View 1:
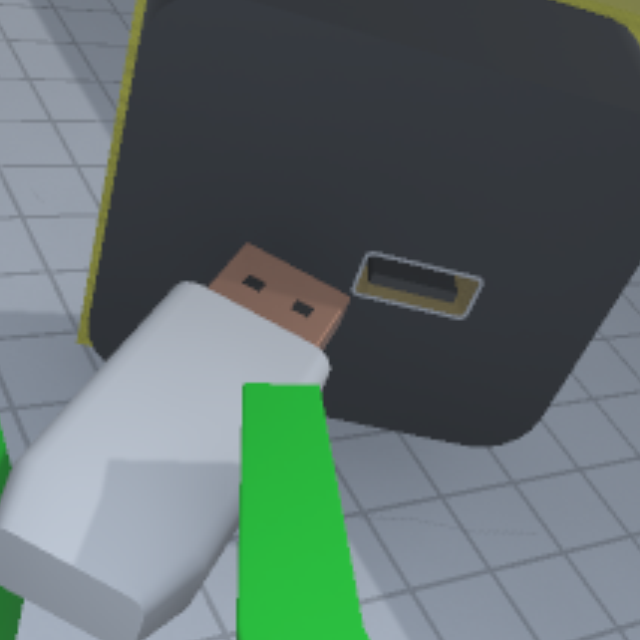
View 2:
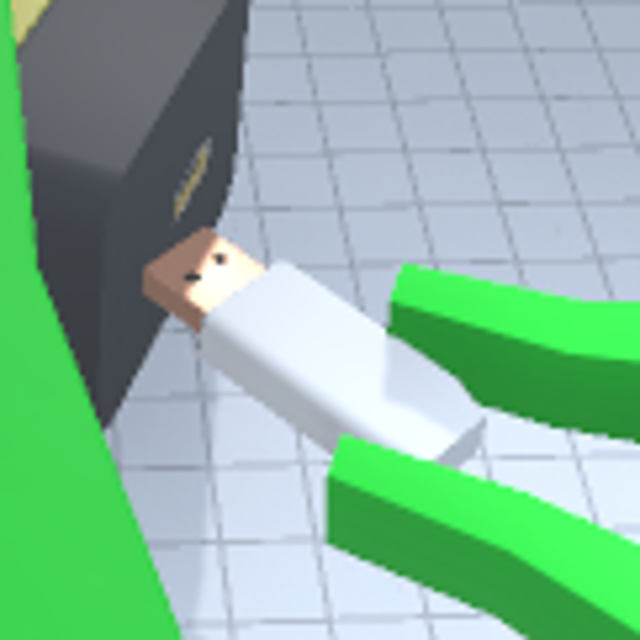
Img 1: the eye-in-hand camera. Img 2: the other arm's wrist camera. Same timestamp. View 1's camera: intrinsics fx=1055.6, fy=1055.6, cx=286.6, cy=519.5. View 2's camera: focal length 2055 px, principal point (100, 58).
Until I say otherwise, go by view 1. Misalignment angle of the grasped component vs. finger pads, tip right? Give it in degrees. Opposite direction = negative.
22
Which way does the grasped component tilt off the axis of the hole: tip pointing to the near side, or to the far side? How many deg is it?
Far side, 9°
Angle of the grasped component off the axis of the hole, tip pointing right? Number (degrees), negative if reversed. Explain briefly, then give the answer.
Tip at (292, 285)
30 mm back along its center line: (160, 460)
If it were straight, that would be at (297, 504)
The difference has a component of 129.6 px left
At about 11.96 px/mm, that's 129.6 / 11.96 = 10.8 mm
Its back end leans asin(10.8 / 30) = 21° that way, so its tip points right
So: 21
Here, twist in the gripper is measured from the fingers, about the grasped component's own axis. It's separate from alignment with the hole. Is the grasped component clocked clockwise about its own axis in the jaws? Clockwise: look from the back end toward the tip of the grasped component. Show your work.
Across its tip, its midline runs from (241, 258) to (344, 313)
Square in the fingers, that would run from (238, 274) to (348, 297)
So it's rolled about 18° clockwise
So: Yes
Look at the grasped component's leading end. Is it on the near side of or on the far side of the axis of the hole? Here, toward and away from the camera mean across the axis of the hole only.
Near side
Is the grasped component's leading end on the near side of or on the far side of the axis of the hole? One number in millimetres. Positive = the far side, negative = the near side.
-3.5
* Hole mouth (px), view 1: (417, 286)
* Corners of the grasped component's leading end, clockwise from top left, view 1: (247, 240), (352, 296), (337, 329), (235, 275)
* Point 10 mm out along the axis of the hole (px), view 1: (426, 347)
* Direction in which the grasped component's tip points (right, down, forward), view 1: [0.37, -0.63, 0.68]
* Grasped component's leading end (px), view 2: (172, 258)
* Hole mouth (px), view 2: (191, 180)
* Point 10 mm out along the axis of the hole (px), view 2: (261, 201)
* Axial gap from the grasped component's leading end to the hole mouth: 2.4 mm
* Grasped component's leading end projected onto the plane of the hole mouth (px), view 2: (155, 252)
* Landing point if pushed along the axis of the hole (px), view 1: (292, 271)
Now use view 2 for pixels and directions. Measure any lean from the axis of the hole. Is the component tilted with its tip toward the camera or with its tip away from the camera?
It's tilted 16° with its tip away from the camera.
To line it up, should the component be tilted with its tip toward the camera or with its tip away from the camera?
Tilt it 16° with its tip toward the camera.
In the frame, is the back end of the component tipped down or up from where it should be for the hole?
down
